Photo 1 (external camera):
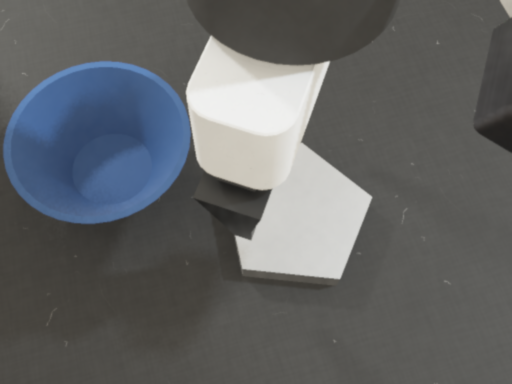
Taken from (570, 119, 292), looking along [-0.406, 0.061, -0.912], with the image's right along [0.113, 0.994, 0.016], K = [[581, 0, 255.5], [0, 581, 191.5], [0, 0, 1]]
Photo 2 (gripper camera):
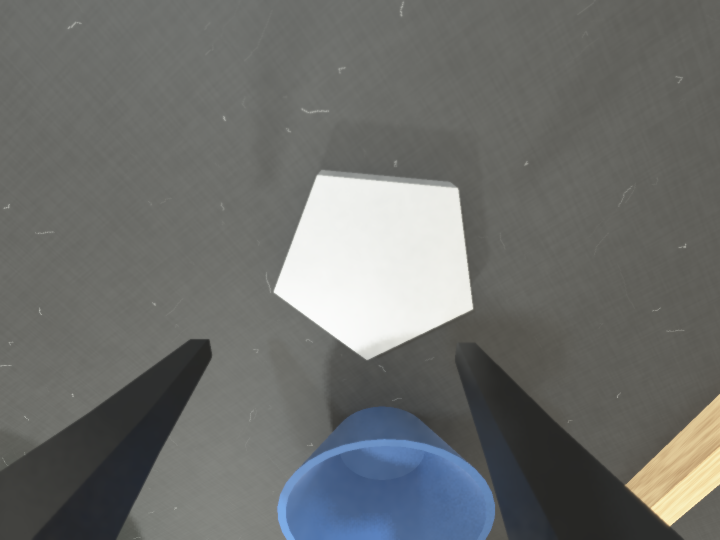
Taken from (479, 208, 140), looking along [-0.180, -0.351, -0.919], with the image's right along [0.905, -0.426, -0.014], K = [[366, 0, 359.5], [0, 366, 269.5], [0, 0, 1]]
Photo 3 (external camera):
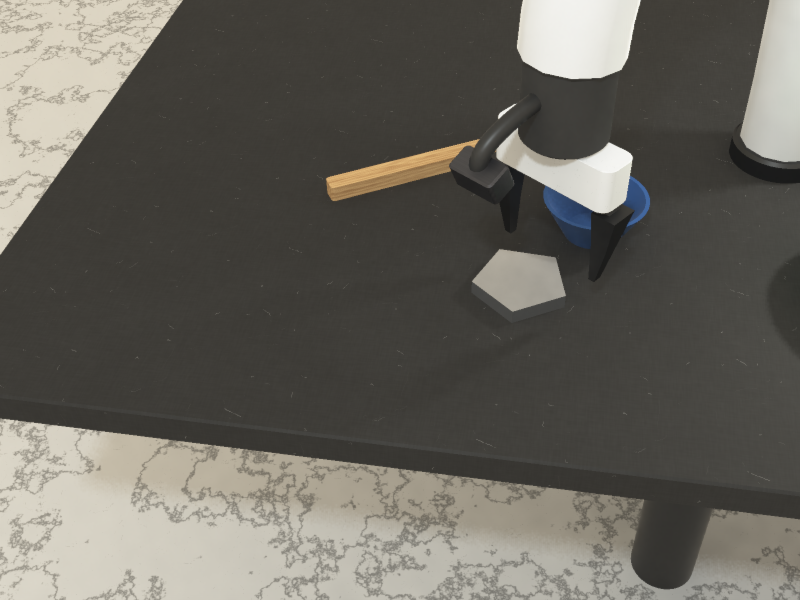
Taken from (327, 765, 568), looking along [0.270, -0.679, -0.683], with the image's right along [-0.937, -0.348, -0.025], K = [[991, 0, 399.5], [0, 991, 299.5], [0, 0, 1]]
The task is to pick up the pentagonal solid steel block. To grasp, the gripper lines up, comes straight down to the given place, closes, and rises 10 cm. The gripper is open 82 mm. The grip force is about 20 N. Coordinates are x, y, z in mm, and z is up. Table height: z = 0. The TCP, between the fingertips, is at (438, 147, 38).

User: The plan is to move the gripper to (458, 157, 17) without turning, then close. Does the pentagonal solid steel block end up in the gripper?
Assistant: No

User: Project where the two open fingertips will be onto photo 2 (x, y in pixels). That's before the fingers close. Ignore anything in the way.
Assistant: (262, 274) and (485, 277)

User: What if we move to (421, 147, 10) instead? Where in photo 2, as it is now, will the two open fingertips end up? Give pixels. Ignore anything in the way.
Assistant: (203, 321) and (401, 324)

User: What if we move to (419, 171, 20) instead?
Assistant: (149, 287) and (372, 290)

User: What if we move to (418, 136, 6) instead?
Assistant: (215, 338) and (402, 341)
